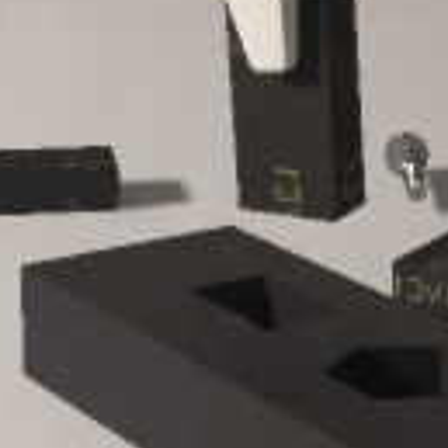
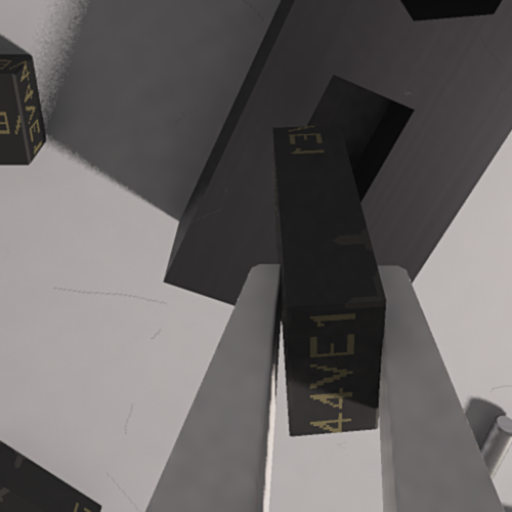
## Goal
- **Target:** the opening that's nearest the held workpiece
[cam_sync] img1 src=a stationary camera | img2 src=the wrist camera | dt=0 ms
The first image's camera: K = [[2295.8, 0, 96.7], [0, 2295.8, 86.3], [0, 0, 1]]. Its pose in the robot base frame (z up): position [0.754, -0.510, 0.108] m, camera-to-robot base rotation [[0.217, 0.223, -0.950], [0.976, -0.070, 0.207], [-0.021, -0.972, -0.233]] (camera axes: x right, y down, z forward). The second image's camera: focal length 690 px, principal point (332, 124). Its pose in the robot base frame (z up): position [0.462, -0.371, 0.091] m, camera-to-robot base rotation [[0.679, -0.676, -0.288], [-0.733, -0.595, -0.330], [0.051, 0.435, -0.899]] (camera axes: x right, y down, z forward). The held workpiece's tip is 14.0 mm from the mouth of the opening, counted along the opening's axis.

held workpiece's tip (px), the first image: (302, 207)
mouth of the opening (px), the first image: (265, 301)
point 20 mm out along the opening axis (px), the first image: (265, 177)
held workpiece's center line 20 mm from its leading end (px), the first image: (294, 84)
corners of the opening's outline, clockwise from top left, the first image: (187, 289), (264, 273), (347, 313), (267, 330)
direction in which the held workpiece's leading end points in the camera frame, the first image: [0.08, 0.96, 0.26]
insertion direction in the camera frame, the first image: [0.02, 0.97, 0.23]
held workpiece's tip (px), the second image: (306, 178)
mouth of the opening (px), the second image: (342, 150)
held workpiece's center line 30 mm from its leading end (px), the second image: (329, 329)
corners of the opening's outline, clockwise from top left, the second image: (333, 74), (414, 109), (351, 218), (274, 189)
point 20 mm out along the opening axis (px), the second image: (352, 218)
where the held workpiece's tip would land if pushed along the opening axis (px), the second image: (305, 135)
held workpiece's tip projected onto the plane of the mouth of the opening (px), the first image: (302, 293)

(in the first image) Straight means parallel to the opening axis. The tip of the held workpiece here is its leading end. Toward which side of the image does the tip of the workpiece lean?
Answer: Right

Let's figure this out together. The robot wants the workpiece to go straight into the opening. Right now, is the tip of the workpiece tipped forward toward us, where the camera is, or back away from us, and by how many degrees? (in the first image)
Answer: Back away from us, 2 degrees.

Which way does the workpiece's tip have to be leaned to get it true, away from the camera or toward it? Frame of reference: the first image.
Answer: Toward

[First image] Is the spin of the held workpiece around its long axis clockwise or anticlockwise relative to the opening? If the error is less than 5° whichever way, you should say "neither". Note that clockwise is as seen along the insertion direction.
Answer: anticlockwise

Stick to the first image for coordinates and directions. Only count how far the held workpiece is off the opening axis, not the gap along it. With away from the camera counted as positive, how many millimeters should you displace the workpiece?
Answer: -3.9 mm

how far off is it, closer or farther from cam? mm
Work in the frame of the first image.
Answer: farther, 3.9 mm

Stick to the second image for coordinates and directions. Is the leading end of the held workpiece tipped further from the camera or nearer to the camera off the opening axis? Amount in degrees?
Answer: nearer, 2°

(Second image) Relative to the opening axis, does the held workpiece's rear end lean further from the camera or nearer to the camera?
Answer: further

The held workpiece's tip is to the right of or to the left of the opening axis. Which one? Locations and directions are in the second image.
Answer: left
